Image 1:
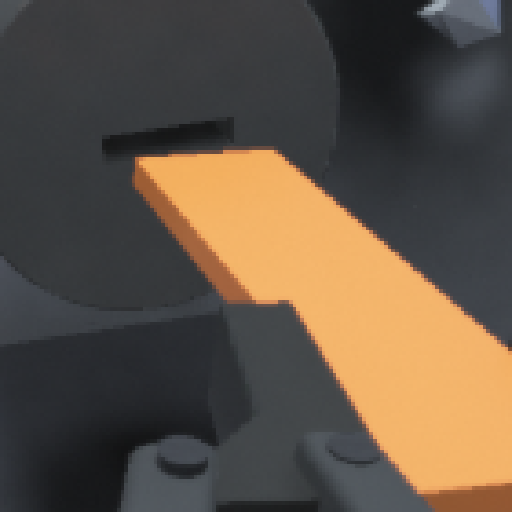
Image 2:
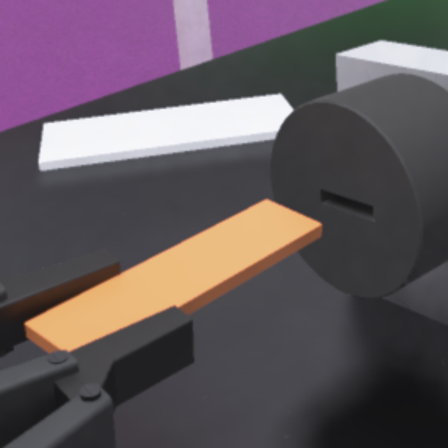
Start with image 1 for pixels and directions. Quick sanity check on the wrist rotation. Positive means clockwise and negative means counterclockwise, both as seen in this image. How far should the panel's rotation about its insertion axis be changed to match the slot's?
-7°

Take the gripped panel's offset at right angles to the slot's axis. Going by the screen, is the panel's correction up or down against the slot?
The correction is down on the screen.

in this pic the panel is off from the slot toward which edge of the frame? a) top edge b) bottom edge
a

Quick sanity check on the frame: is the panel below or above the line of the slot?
Above

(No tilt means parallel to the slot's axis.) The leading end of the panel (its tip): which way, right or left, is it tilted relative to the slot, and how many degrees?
Left, 5°

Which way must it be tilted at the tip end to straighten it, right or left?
right

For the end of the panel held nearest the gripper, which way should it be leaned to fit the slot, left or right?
left
